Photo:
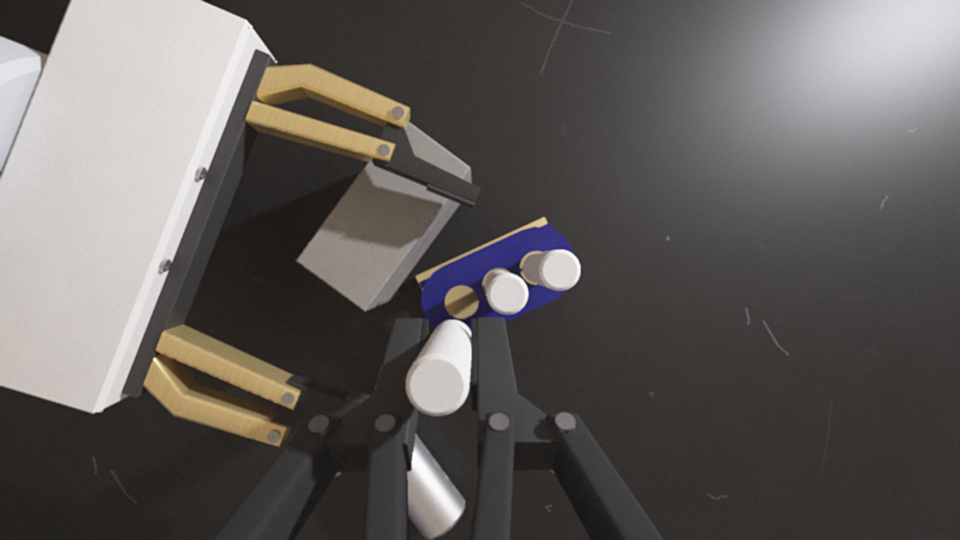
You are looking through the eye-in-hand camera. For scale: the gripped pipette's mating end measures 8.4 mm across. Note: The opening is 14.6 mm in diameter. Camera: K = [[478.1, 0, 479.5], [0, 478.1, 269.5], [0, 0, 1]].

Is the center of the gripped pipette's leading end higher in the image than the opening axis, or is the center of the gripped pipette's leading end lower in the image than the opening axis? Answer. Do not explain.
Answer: lower
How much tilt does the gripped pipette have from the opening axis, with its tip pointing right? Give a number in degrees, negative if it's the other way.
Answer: 0
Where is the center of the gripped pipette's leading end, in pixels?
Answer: (458, 322)
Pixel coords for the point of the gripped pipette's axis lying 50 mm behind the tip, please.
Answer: (451, 342)
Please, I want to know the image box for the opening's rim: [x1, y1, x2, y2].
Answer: [444, 285, 478, 319]
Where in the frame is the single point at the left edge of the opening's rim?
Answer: (444, 302)
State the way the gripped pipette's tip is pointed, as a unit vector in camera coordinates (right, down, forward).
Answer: [0.00, -0.01, 1.00]
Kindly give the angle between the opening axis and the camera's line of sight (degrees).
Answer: 5°
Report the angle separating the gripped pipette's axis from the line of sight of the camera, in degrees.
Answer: 7°
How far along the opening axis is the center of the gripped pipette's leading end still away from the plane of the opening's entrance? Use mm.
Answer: Unclear from nearly end-on: probably 1 to 23 mm. A look from the side would settle it.
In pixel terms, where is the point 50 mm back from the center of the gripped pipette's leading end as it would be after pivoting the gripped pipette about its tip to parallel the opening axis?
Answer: (451, 342)
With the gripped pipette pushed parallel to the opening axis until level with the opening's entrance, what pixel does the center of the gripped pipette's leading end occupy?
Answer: (458, 319)
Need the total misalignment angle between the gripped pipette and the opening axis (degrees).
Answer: 0°
